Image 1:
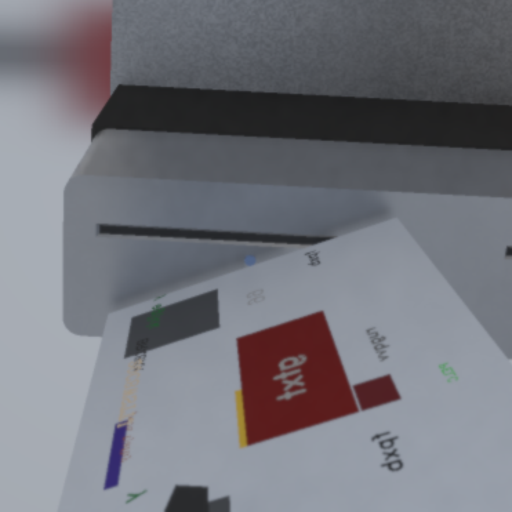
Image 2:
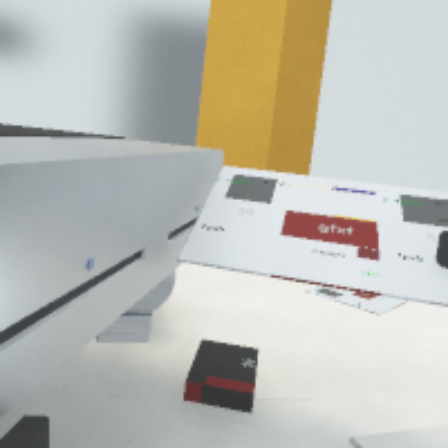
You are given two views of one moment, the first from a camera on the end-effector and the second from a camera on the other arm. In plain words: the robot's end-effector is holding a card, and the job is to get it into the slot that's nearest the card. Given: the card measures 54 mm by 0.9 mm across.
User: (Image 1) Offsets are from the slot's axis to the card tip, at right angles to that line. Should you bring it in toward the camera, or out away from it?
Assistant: In toward the camera
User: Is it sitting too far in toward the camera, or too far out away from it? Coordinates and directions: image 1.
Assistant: Too far out away from it
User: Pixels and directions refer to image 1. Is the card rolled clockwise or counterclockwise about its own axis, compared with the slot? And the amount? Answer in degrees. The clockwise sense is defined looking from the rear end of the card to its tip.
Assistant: counterclockwise, 23 deg
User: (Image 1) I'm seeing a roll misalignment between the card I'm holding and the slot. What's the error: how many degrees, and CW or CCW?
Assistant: 23° CCW
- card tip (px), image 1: [250, 268]
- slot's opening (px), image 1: [251, 238]
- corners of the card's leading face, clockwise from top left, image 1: [115, 310], [388, 219], [390, 224], [117, 315]
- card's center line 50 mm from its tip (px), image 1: [280, 448]
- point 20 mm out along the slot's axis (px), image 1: [261, 286]
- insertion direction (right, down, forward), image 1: [0.02, -0.26, 0.96]
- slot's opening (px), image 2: [195, 222]
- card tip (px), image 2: [203, 206]
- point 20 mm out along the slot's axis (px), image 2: [262, 231]
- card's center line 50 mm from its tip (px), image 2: [382, 231]
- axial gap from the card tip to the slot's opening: 2 mm
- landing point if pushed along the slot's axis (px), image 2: [197, 205]
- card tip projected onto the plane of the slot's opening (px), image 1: [249, 264]
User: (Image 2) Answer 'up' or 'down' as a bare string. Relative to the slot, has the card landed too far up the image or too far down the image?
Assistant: up
